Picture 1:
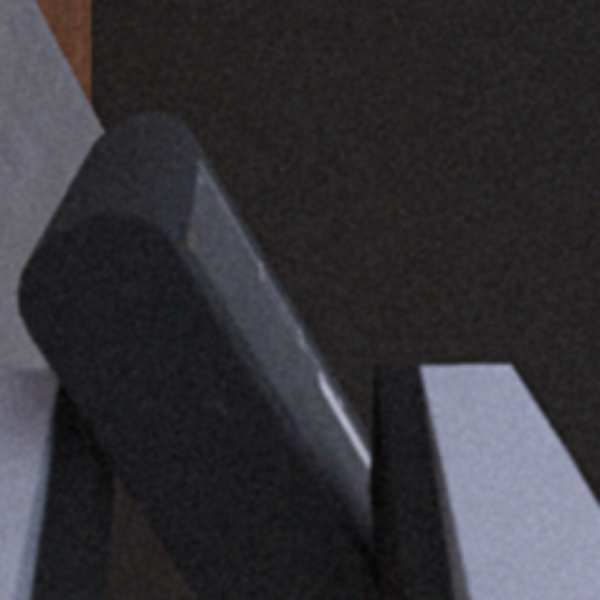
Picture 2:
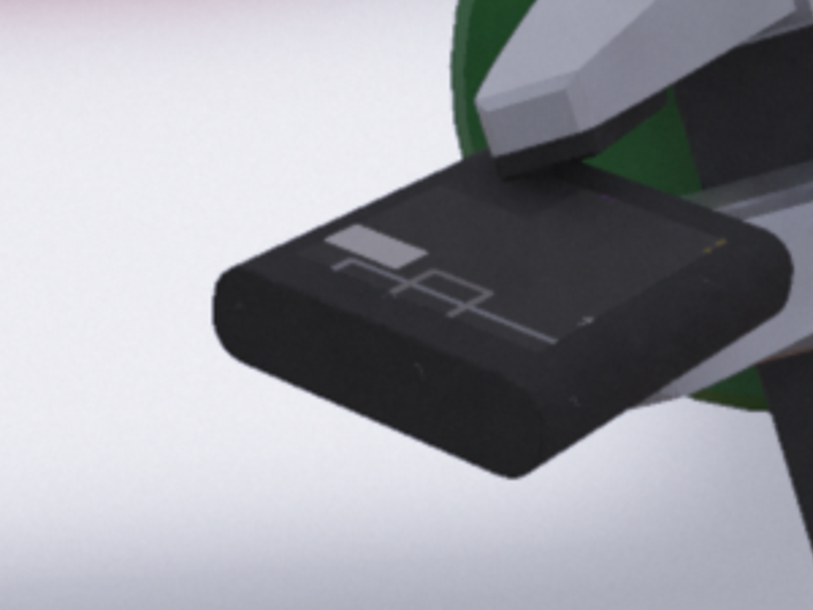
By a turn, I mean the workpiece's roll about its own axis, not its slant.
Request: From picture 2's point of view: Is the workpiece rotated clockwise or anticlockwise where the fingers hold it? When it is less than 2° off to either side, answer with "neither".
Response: clockwise
